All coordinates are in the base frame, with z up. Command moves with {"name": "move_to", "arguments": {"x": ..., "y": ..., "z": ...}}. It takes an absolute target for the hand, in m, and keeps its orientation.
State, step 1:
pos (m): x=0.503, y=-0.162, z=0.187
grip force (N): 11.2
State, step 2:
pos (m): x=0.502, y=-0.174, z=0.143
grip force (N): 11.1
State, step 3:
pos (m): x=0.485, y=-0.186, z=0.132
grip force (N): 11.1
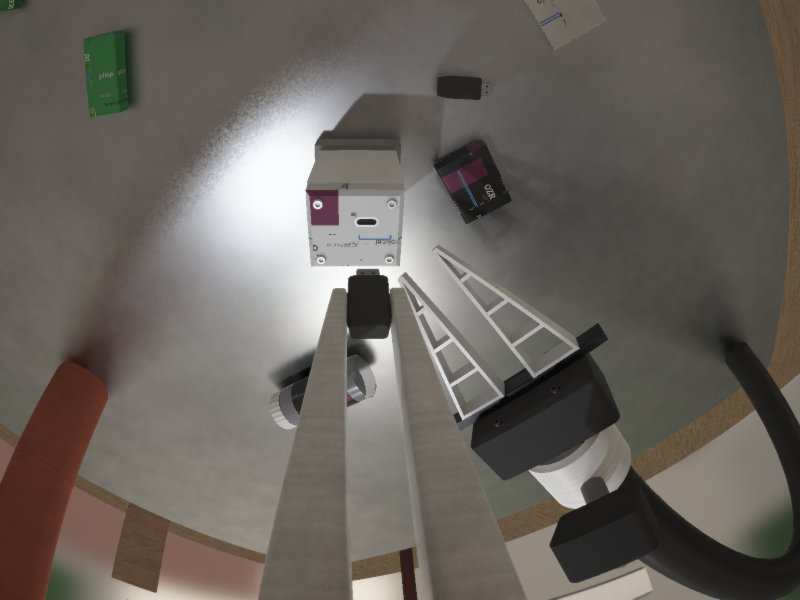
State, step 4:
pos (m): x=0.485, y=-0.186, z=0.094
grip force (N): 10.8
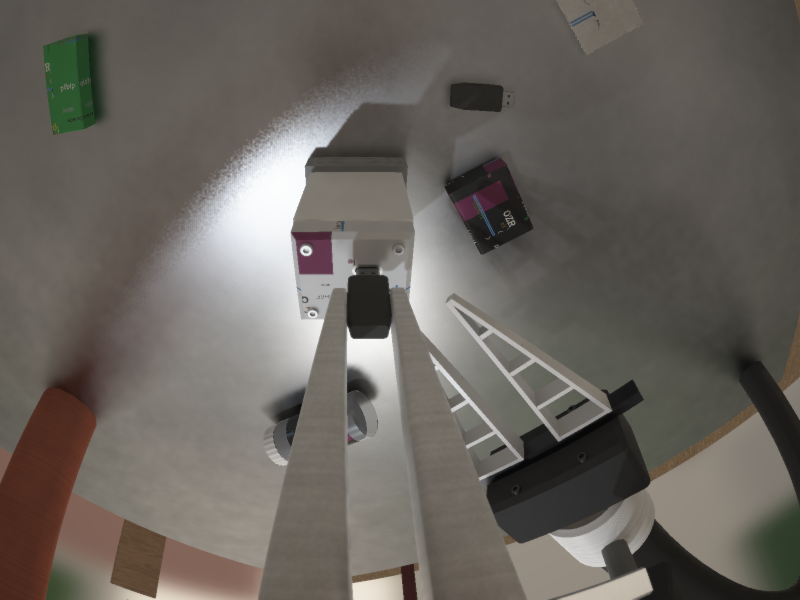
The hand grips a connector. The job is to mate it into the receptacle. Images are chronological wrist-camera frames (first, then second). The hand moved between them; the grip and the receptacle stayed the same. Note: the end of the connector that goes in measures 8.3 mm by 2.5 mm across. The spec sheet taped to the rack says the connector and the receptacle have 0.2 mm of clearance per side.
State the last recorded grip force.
10.8 N
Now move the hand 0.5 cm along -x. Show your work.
Now at x=0.485, y=-0.186, z=0.094
Move by x=-0.005, y=0.000, z=0.000
x: 0.485 - 0.005 = 0.480
y: -0.186 + 0.000 = -0.186
z: 0.094 + 0.000 = 0.094
Answer: {"name": "move_to", "arguments": {"x": 0.480, "y": -0.186, "z": 0.094}}
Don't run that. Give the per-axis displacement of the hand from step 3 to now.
x=0.000, y=0.000, z=-0.038
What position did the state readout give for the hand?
x=0.485, y=-0.186, z=0.094
